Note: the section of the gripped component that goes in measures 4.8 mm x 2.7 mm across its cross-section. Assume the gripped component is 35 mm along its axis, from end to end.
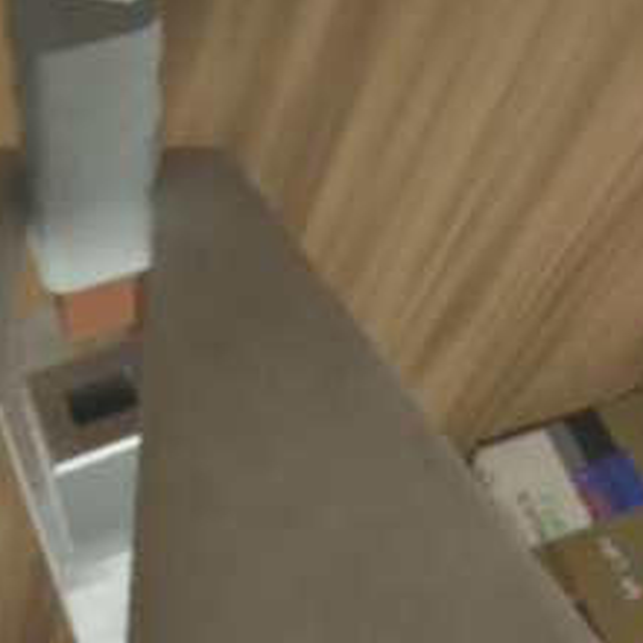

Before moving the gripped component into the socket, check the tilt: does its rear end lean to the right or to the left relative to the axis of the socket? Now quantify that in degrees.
2° right
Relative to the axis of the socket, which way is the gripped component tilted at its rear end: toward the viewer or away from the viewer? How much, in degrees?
1° away
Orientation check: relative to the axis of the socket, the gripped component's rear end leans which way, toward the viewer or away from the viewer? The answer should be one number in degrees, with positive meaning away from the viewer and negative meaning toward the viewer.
1
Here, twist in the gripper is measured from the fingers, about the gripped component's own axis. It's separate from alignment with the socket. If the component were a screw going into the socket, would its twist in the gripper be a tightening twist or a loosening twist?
It would be a loosening twist of 20 degrees.
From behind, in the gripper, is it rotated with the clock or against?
against
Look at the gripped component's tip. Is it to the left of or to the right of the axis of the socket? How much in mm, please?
0.3 mm right
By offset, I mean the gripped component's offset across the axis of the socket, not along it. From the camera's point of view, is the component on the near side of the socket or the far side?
The far side.
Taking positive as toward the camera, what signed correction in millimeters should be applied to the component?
+1.3 mm
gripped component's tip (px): (95, 320)
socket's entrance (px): (101, 398)
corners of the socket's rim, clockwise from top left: (62, 393), (126, 369), (140, 404), (75, 428)
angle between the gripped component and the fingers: 62°
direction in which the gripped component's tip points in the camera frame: [-0.05, 0.53, 0.85]
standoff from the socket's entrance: 10.7 mm
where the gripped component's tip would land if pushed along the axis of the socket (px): (103, 382)
